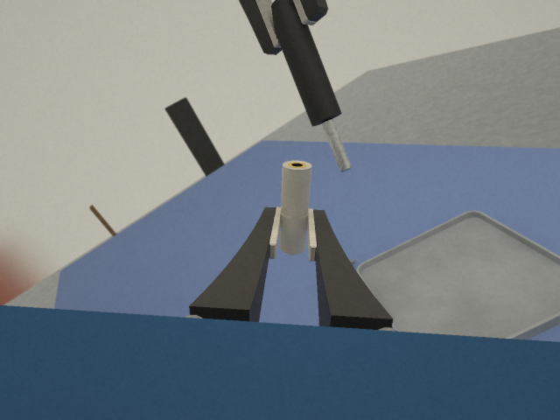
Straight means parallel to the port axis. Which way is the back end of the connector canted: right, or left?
It's canted left.

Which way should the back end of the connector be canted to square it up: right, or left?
It should be canted right.

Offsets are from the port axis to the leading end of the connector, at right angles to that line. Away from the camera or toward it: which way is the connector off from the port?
toward

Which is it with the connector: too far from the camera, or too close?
Too close to the camera, 11.2 mm.

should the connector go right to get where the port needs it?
no

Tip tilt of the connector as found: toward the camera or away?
As found, the tip is tilted 18° toward the camera.

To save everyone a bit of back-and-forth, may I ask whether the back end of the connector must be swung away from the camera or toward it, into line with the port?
Toward
